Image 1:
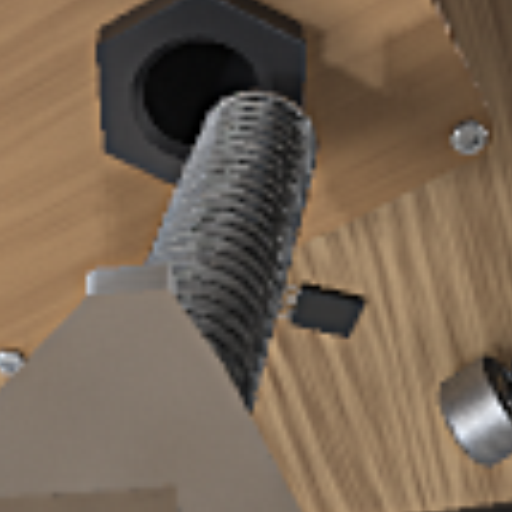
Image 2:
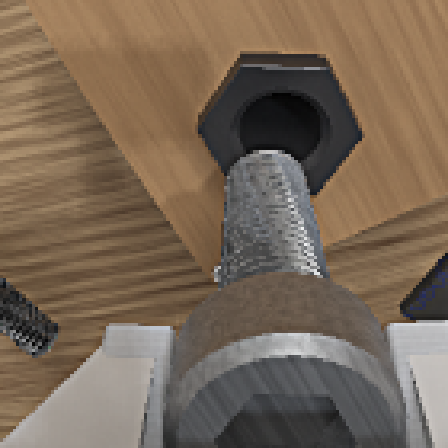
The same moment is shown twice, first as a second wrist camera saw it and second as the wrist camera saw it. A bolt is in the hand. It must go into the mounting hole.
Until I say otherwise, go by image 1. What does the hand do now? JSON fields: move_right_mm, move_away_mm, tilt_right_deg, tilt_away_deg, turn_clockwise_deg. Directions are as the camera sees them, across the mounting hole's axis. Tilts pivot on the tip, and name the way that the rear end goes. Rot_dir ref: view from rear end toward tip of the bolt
{"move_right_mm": -9.9, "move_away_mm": -3.4, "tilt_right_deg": 12, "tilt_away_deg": 0, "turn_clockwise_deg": 0}
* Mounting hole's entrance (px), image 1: (201, 100)
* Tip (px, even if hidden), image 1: (261, 140)
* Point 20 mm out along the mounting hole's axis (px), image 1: (201, 160)
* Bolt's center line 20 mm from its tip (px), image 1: (239, 205)
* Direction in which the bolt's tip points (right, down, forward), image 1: [0.25, -0.49, 0.84]
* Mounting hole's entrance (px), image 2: (280, 134)
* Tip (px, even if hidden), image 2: (266, 187)
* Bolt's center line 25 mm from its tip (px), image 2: (269, 228)
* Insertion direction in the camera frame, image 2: [0.03, -0.38, 0.92]
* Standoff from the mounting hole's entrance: 8.5 mm
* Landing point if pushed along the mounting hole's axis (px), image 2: (265, 169)
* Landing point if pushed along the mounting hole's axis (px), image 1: (259, 116)
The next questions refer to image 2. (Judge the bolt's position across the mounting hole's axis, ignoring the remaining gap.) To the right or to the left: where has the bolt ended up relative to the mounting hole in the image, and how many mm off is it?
To the left, 4.3 mm
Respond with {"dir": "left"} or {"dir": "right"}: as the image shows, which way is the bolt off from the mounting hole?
{"dir": "left"}
